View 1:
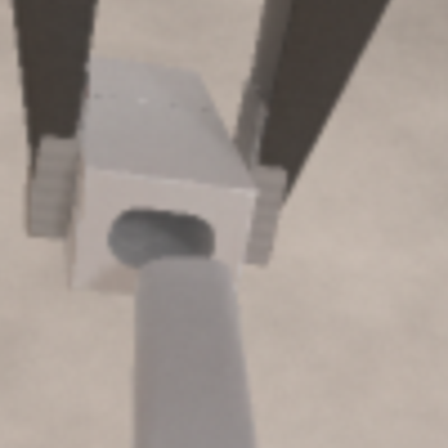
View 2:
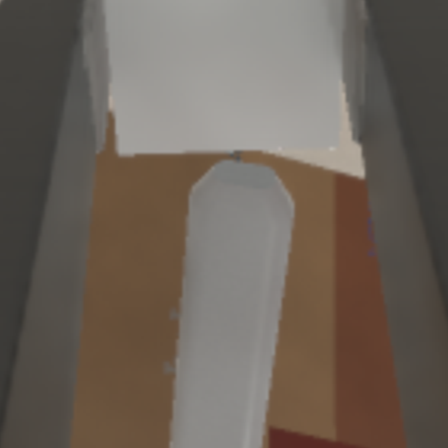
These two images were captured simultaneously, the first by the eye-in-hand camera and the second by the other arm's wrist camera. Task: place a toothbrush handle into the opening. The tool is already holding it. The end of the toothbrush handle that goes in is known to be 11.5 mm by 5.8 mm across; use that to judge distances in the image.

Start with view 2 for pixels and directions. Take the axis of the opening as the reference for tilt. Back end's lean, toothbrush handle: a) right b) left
b
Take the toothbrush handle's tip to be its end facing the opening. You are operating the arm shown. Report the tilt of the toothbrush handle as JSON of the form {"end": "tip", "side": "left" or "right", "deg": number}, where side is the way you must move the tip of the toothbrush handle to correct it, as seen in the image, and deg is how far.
{"end": "tip", "side": "left", "deg": 6}
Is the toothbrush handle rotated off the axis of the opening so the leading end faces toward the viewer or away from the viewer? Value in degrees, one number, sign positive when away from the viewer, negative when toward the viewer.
0
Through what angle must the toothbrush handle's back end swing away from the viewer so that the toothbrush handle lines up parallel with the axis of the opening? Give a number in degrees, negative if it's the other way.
0
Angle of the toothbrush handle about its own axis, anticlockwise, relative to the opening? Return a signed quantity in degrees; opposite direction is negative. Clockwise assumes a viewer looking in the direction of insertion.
9
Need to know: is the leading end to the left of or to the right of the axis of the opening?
right
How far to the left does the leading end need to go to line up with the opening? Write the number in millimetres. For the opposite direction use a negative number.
2
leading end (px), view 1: [185, 271]
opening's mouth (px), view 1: [162, 241]
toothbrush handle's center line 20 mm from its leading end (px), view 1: [188, 336]
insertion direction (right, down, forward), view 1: [-0.11, -0.49, 0.87]
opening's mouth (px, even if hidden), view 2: [227, 99]
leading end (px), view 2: [244, 174]
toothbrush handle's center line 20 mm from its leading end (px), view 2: [230, 303]
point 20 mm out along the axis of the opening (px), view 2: [231, 240]
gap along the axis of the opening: 10 mm
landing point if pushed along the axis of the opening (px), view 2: [243, 100]
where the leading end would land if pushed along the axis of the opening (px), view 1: [175, 241]
